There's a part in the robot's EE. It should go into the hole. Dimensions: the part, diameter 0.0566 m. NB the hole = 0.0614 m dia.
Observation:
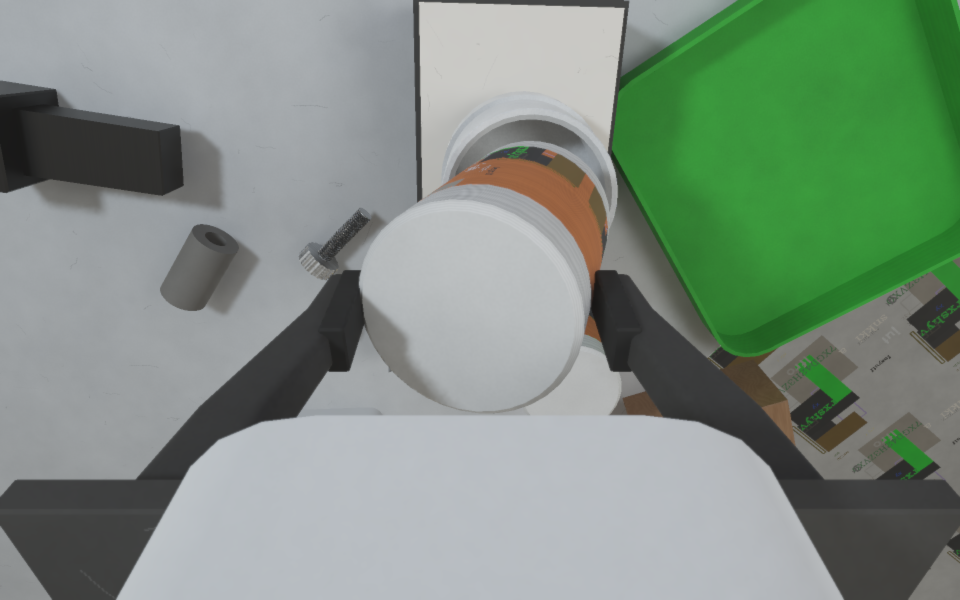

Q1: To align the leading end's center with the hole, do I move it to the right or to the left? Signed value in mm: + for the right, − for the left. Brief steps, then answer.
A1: Leading end at (531, 218), hole at (528, 200)
Gap along the axis ≈ 17.2 mm
Pushed straight in, it lands at (528, 206)
Its miss has a component of 1.9 px to the left
Scale that way ≈ 2.55 px/mm
Offset = 1.9 / 2.55 = 0.7 mm
=> 0.7
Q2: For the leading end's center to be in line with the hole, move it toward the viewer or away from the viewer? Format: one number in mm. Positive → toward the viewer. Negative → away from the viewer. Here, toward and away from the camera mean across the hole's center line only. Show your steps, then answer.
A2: Leading end at (531, 218), hole at (528, 200)
Gap along the axis ≈ 17.2 mm
Pushed straight in, it lands at (528, 206)
Its miss has a component of 5.3 px away from the viewer
Scale that way ≈ 2.46 px/mm
Offset = 5.3 / 2.46 = 2.2 mm
=> 2.2
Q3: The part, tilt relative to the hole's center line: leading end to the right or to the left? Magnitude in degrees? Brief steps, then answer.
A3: Leading end at (531, 218)
50 mm back along its center line: (498, 266)
If it were straight, that would be at (545, 267)
The difference has a component of 44.7 px to the left
At about 3.46 px/mm, that's 44.7 / 3.46 = 12.9 mm
Its rear end leans asin(12.9 / 50) = 15° that way, so its leading end points to the right
=> Right, 15 degrees
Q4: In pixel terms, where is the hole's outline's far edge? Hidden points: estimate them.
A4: (548, 270)
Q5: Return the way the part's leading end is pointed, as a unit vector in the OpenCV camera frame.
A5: [0.27, -0.41, 0.87]
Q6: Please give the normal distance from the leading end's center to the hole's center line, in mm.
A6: 2.3 mm
